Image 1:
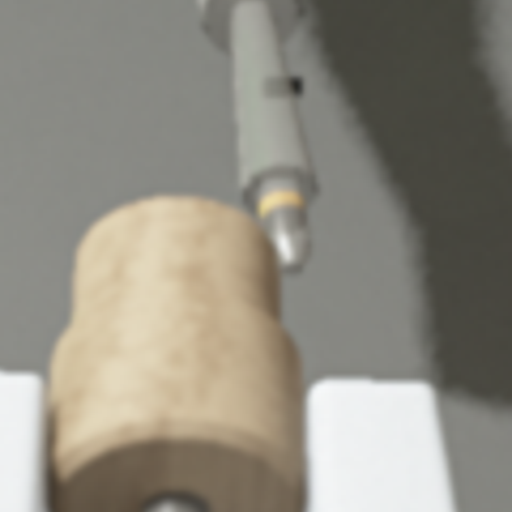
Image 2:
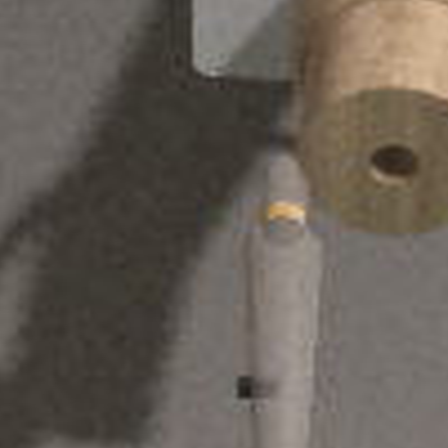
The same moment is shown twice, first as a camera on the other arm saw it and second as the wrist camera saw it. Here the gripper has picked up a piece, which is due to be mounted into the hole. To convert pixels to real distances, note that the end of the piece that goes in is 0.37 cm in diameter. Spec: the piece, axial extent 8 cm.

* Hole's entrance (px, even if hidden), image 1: (178, 270)
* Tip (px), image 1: (292, 269)
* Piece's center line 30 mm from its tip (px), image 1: (255, 37)
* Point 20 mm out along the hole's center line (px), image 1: (179, 100)
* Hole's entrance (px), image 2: (394, 164)
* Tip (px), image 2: (284, 161)
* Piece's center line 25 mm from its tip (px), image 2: (280, 410)
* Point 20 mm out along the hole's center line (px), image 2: (378, 352)
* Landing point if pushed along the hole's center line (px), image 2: (284, 156)
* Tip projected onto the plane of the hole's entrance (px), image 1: (292, 274)
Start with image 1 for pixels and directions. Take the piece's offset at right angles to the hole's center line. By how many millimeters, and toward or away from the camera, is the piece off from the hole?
0.8 mm away from the camera.
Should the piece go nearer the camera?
Yes
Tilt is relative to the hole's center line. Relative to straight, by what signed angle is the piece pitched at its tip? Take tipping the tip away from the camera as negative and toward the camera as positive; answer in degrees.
+3°
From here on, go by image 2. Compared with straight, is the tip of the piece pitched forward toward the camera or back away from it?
The tip is pitched forward toward the camera.
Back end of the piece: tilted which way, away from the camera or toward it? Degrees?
Away from the camera, 3°
